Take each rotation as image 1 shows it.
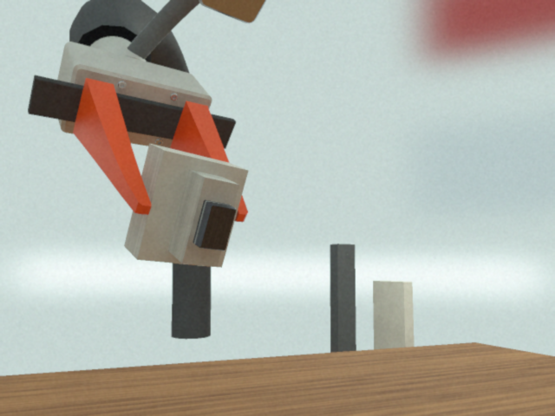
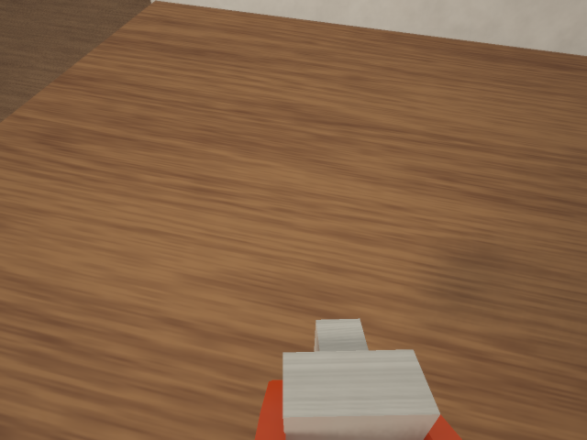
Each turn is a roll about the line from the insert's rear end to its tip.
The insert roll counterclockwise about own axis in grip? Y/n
no

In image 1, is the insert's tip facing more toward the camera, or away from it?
toward

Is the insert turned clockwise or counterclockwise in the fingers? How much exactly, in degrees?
clockwise, 4 degrees

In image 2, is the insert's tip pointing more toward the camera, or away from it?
away
